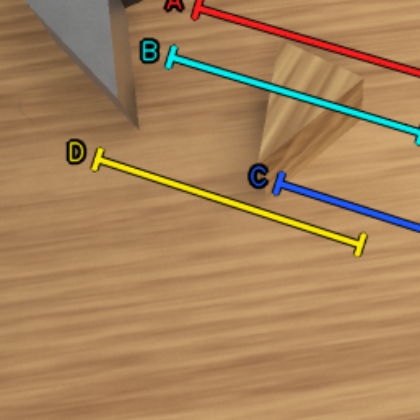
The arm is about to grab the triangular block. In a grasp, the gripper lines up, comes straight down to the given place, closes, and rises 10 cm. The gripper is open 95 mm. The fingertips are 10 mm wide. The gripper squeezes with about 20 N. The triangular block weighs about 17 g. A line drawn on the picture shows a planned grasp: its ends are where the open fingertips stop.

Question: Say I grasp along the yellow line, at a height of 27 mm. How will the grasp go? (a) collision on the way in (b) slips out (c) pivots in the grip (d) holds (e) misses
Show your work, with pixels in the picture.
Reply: Open fingertips: (97, 159) and (360, 244)
Way in: clear.
Between the pads: nothing. They close 7 mm to the side of it.
Answer: e
